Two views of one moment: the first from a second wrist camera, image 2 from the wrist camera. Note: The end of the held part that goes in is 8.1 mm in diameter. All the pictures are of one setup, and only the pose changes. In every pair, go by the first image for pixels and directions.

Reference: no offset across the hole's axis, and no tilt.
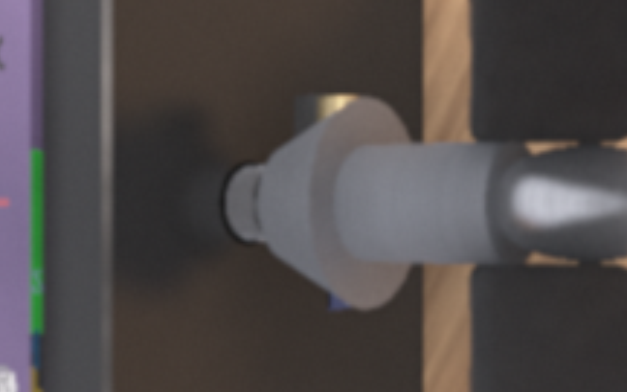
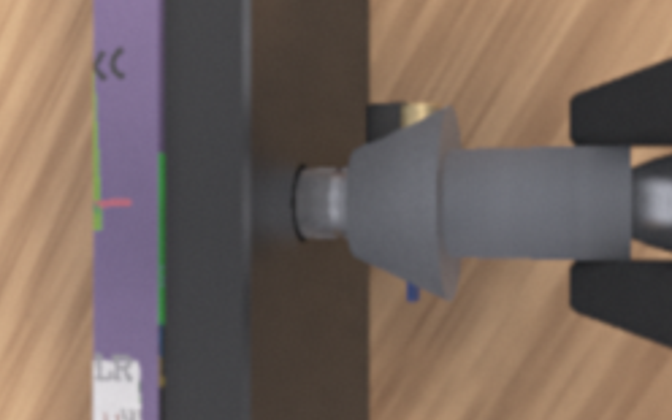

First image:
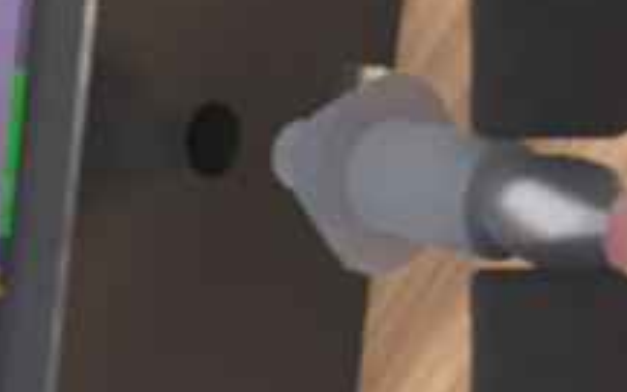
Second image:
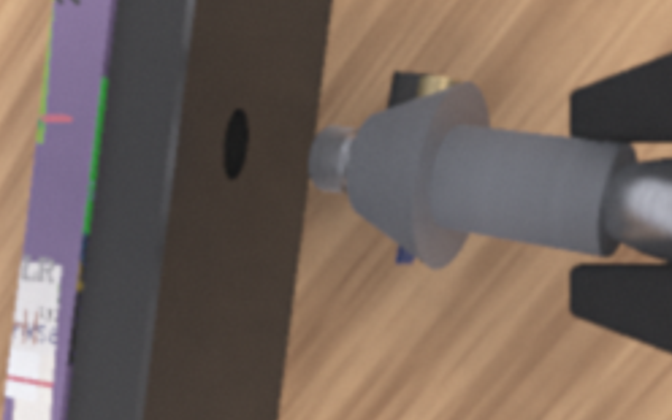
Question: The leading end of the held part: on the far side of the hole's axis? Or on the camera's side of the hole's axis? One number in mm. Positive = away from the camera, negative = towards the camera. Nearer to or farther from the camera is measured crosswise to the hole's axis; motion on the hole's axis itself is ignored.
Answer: 3.5

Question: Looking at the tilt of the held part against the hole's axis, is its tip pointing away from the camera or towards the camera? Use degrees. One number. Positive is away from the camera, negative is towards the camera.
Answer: 14

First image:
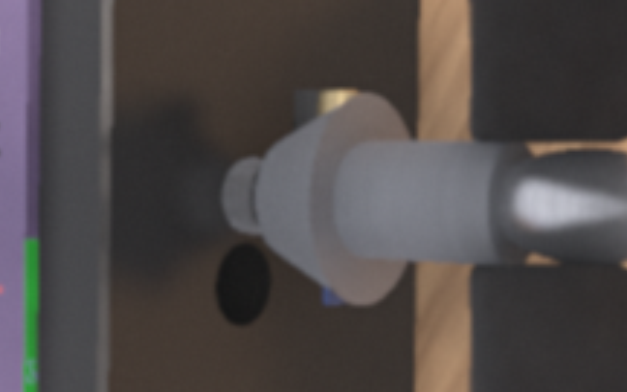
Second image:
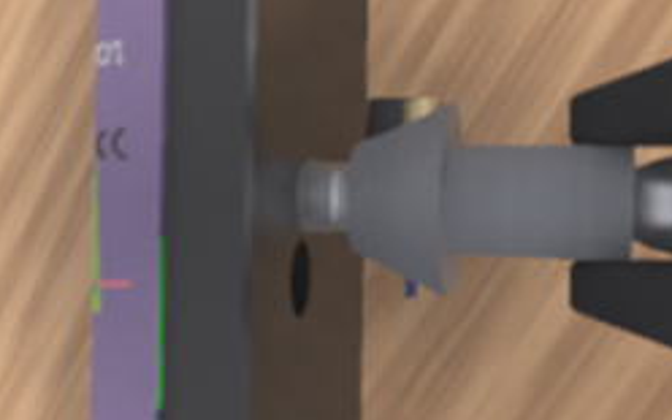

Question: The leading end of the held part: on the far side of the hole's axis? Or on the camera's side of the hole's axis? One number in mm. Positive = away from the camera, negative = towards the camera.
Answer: -0.6

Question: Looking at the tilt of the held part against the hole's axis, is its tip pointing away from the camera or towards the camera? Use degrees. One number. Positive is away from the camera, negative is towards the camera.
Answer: 0

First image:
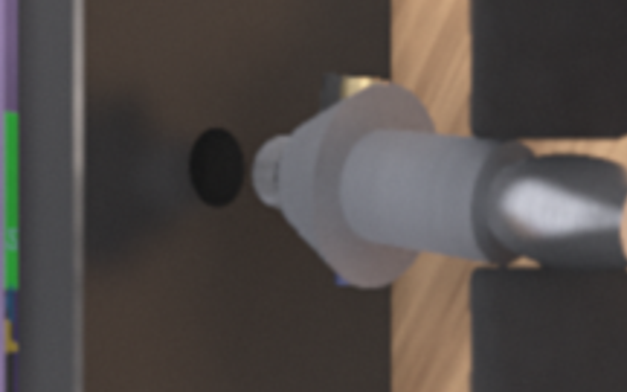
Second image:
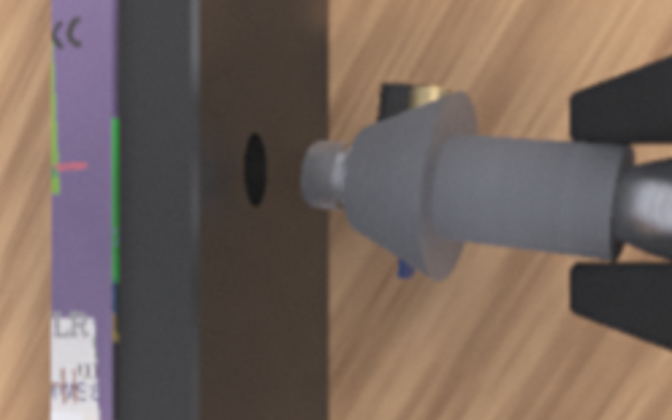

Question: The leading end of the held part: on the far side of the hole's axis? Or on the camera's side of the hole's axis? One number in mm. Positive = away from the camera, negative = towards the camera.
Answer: 3.3

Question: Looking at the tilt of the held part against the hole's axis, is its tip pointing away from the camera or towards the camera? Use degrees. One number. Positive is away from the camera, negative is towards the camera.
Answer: 9

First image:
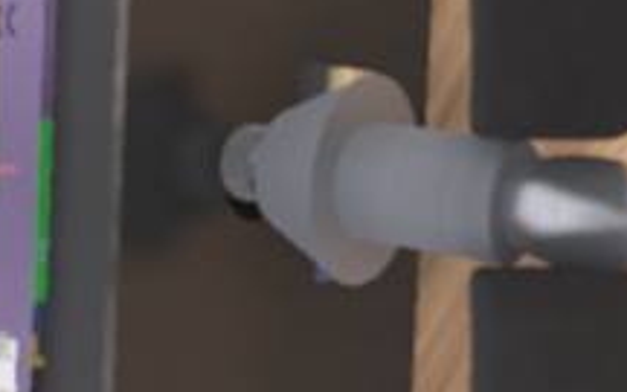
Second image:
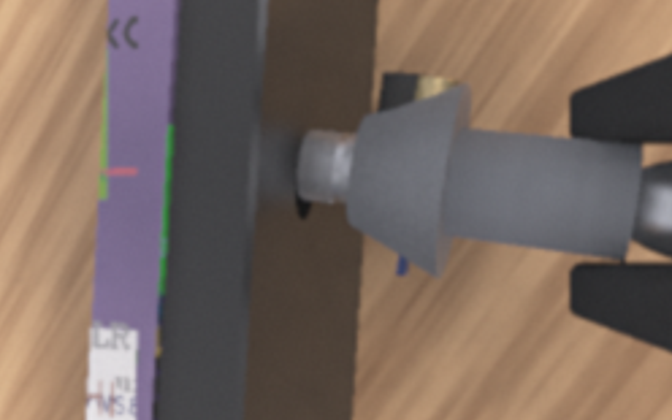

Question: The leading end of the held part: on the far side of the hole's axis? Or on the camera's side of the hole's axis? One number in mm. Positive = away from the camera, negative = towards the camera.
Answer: -2.2

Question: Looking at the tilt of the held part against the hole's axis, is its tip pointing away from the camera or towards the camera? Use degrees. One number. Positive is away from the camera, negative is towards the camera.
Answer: -1
